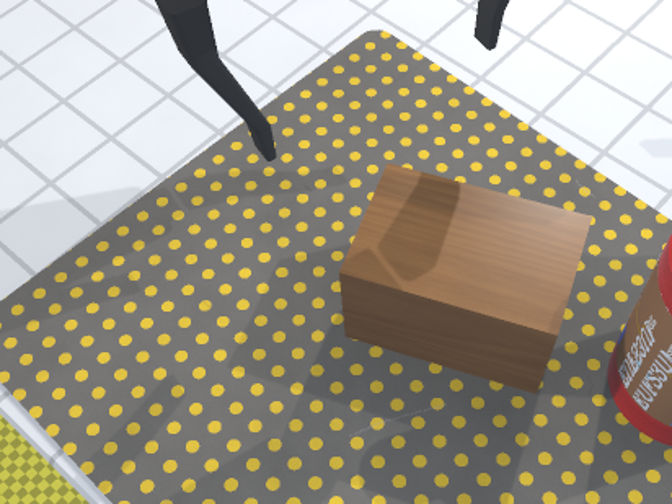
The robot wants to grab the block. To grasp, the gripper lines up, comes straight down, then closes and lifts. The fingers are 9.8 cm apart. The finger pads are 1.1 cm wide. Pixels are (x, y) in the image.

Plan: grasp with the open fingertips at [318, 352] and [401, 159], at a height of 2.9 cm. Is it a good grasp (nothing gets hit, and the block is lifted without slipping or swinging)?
Yes.
